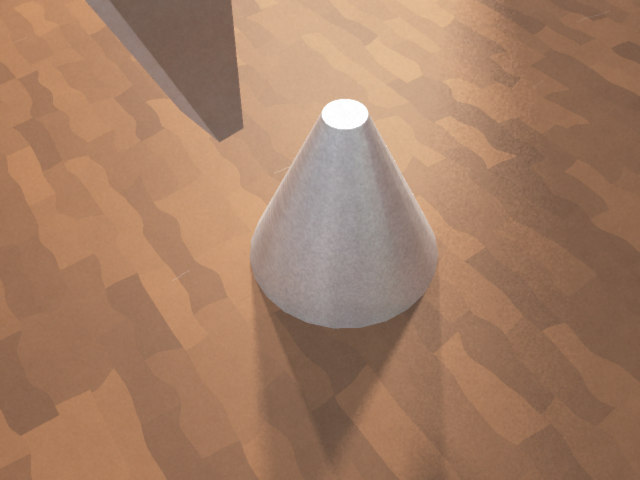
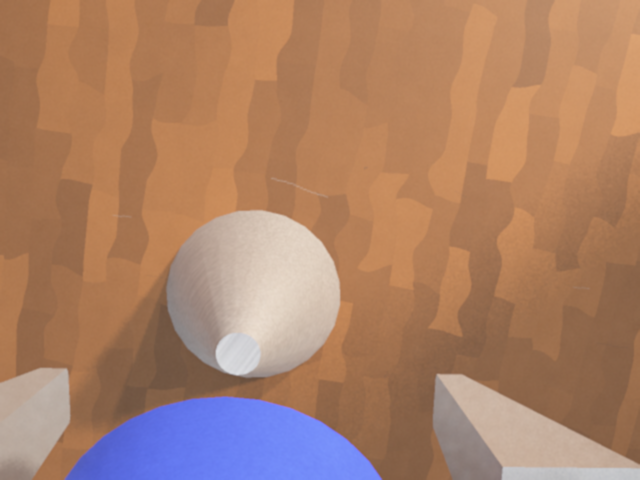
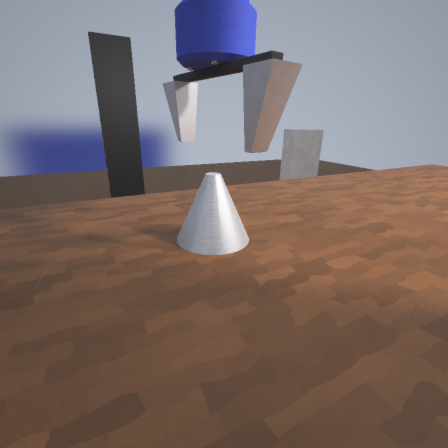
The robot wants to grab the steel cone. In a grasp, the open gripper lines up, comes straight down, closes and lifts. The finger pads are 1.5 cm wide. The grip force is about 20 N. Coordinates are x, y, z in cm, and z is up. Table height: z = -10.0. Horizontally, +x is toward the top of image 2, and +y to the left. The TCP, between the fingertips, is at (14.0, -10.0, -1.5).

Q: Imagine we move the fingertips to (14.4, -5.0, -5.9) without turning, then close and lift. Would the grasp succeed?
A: No.
